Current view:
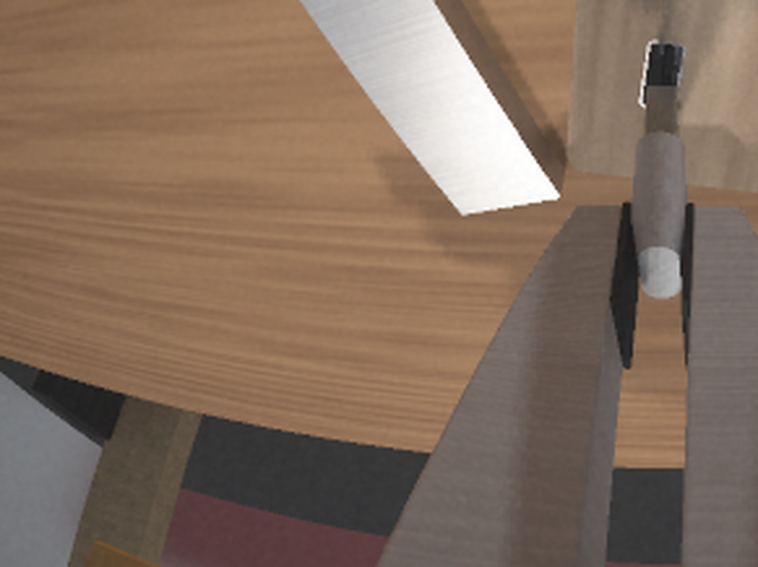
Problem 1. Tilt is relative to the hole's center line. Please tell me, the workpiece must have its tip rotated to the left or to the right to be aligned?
To the right.
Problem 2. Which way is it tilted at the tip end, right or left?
left
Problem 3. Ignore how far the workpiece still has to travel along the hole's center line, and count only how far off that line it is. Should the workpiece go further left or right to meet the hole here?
left
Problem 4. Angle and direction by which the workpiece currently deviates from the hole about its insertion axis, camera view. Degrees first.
11° counterclockwise
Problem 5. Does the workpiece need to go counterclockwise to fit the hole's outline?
No
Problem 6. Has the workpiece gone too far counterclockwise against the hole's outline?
Yes
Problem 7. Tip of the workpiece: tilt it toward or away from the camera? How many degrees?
Away, 2°
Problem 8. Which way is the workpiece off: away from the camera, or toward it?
away
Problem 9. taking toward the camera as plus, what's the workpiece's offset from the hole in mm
-4.6 mm
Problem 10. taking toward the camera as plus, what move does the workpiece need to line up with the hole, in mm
+4.6 mm
